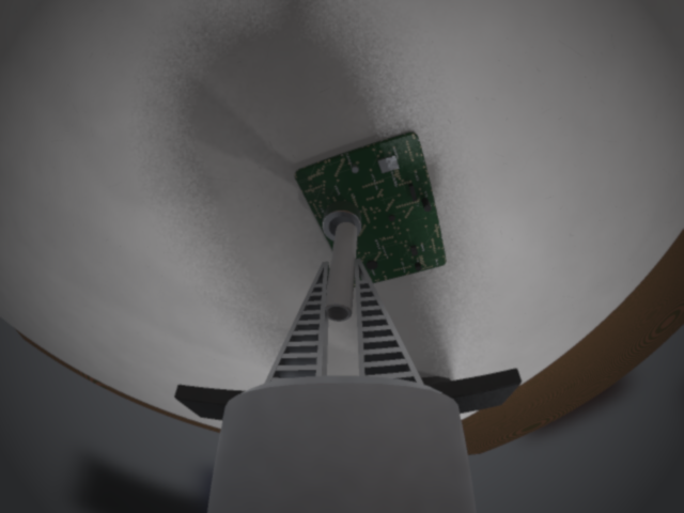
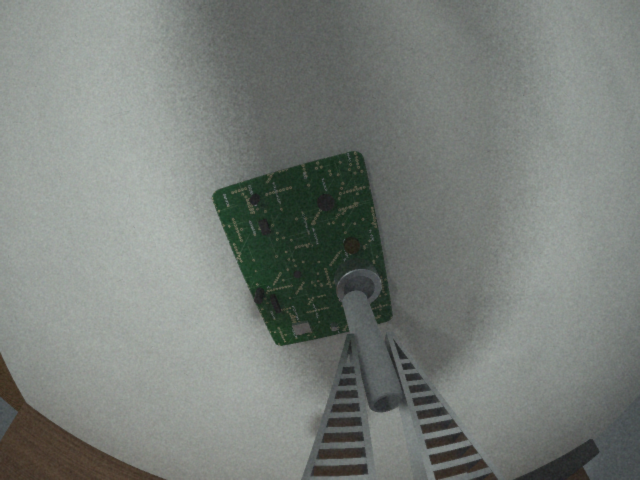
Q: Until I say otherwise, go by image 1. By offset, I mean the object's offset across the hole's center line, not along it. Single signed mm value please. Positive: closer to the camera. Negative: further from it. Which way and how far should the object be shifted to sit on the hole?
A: -2.4
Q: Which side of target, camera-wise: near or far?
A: Near.
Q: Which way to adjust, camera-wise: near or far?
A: Far.
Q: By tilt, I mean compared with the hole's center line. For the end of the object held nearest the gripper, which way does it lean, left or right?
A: left
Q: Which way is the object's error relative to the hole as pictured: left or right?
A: Right
